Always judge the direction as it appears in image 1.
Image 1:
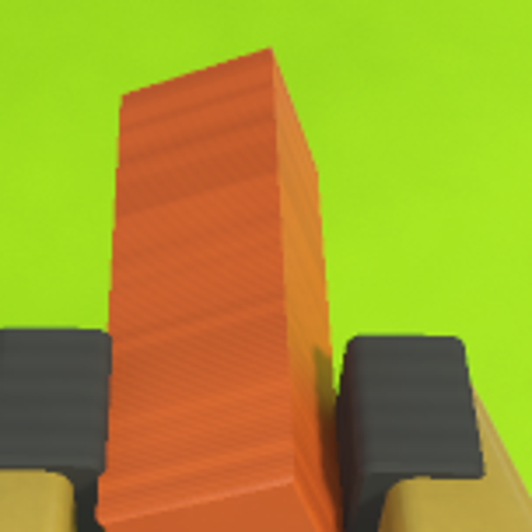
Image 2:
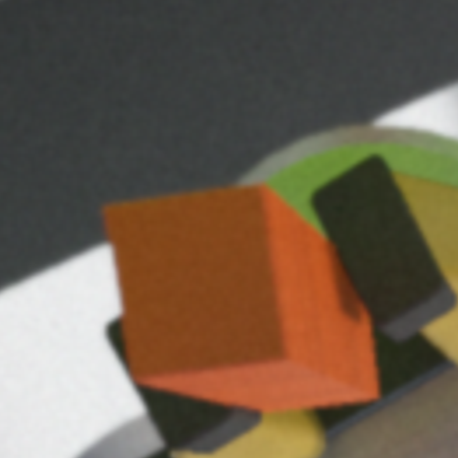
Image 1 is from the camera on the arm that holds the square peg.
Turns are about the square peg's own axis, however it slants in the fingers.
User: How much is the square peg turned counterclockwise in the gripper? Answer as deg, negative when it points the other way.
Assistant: 22.0
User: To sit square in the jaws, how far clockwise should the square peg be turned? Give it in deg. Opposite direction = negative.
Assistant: 22.0
